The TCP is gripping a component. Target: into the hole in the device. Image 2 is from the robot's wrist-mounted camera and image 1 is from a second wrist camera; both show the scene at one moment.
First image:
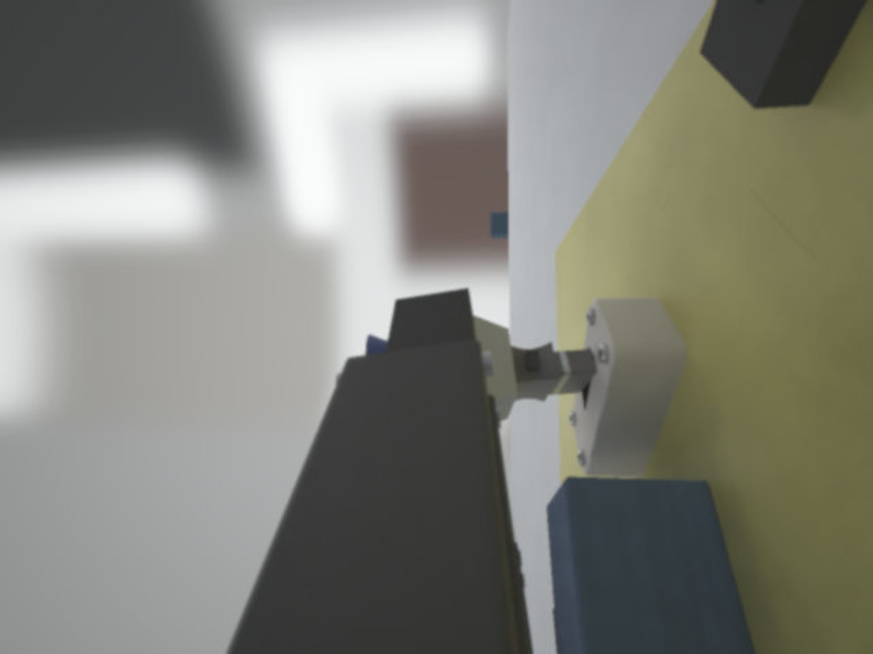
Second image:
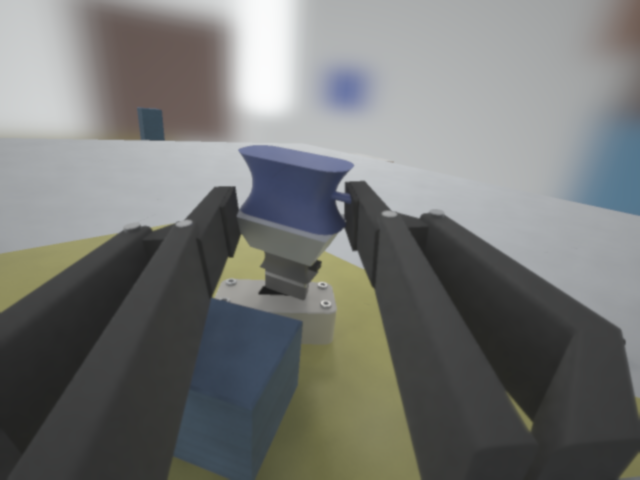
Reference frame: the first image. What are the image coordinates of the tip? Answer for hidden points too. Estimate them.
(585, 371)

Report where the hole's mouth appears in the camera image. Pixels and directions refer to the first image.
(587, 377)

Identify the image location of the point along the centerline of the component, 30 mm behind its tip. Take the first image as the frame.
(495, 377)

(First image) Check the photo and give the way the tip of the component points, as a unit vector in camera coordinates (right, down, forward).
[1.00, -0.08, -0.04]

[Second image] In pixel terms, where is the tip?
(288, 289)

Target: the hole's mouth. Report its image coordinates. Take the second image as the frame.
(282, 290)

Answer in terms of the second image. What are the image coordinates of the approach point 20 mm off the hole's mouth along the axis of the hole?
(283, 256)

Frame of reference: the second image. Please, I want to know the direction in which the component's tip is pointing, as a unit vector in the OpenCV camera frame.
[-0.09, 0.88, 0.47]

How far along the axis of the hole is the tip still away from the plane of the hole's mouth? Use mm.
1.0 mm

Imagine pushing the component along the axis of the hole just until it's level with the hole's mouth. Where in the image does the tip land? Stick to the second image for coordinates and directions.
(287, 291)

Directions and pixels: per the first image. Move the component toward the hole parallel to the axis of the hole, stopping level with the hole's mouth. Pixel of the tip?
(588, 371)

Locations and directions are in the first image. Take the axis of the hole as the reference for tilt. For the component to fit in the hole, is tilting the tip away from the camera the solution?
No

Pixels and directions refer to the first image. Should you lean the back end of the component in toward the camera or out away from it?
away

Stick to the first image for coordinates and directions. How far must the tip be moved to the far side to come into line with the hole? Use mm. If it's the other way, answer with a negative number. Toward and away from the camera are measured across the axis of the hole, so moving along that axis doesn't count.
2.2

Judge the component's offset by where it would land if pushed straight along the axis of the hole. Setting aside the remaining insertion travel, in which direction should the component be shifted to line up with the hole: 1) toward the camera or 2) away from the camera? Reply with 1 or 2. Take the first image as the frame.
2

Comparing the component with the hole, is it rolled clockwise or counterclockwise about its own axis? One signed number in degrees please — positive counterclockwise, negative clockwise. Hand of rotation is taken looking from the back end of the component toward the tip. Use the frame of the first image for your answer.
-27.7

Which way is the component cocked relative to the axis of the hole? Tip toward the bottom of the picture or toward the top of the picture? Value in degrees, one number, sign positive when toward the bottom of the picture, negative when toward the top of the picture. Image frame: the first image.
-4.4

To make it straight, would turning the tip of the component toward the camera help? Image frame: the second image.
Yes

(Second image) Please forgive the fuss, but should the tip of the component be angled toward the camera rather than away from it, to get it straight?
Yes
